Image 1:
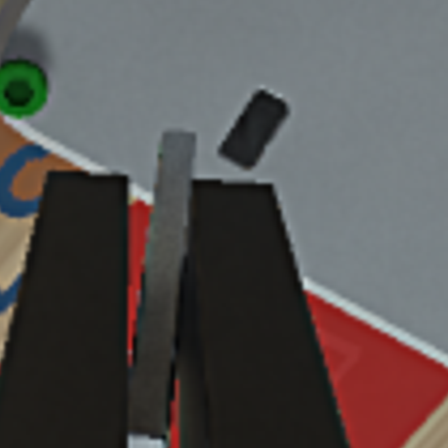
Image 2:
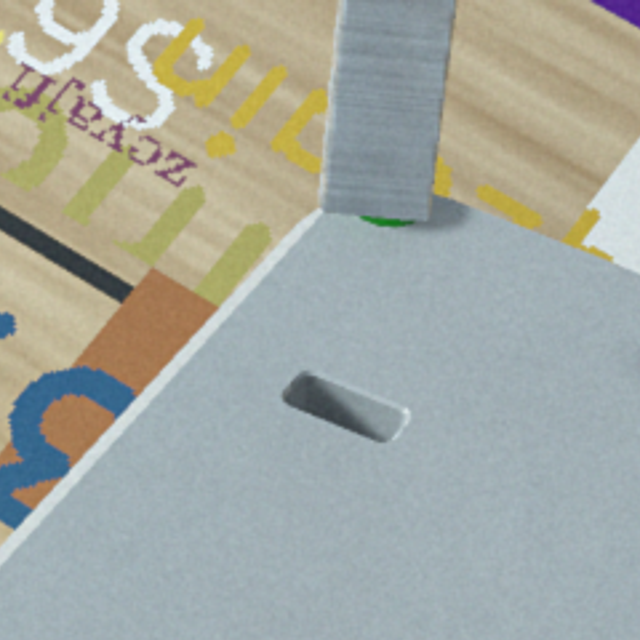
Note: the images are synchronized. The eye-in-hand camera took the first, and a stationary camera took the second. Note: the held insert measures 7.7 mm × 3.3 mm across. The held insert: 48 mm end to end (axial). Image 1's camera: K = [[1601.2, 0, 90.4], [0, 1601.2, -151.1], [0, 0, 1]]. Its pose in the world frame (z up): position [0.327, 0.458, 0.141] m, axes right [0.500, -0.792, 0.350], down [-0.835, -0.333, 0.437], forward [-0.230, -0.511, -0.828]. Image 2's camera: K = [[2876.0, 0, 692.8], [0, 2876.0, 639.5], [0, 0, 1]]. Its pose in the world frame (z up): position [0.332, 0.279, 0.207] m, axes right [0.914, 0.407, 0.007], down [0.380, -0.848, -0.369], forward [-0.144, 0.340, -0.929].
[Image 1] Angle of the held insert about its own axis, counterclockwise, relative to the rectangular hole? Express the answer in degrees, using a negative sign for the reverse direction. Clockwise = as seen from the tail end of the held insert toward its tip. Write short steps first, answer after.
Across its tip, its midline runs from (159, 165) to (194, 168)
Matched to the rectangular hole, that would run from (161, 158) to (191, 175)
So it's rolled about 27° counterclockwise
Answer: +27

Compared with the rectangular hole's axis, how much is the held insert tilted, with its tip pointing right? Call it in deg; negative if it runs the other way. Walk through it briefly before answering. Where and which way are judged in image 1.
Tip at (176, 166)
30 mm back along its center line: (157, 339)
If it were straight, that would be at (186, 339)
The difference has a component of 29.1 px left
At about 13.0 px/mm, that's 29.1 / 13.0 = 2.2 mm
Its tail end leans asin(2.2 / 30) = 4° that way, so its tip points right
Answer: +4

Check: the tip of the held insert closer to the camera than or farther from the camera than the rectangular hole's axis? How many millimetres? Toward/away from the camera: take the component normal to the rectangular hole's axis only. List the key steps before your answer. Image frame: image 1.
Image 1: tip at (176, 166), rectangular hole at (254, 129)
Image 2: tip at (374, 205), rectangular hole at (346, 405)
Let g be the gap along the axis, d the offset away from image 1's camera, and s the offset to the right in image 1
s ≈ -7.9 mm
In image 1 it looks 2.3 mm out along the axis: 0.42 g + 0.91 d + 0.05 s = 2.3
In image 2 it looks 14.1 mm out along the axis: 0.76 g - 0.17 d - 0.63 s = 14.1
Solving: g = 11.5 mm, d = -2.3 mm
Answer: 2.3 mm closer

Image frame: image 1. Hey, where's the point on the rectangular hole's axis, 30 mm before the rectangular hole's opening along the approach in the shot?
(279, 279)

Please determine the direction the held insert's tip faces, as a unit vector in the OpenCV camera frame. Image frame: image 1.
[0.10, -0.25, 0.96]

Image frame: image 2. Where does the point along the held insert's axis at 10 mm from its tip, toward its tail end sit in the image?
(388, 80)

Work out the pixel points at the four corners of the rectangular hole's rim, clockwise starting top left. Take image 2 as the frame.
(306, 369), (411, 412), (387, 443), (280, 399)

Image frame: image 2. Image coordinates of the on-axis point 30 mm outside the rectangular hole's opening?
(393, 47)

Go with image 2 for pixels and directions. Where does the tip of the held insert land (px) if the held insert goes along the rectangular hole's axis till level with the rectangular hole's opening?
(357, 332)

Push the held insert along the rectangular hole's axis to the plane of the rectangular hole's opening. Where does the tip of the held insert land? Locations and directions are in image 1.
(174, 117)

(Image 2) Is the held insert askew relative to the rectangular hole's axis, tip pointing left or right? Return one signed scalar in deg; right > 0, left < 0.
+1
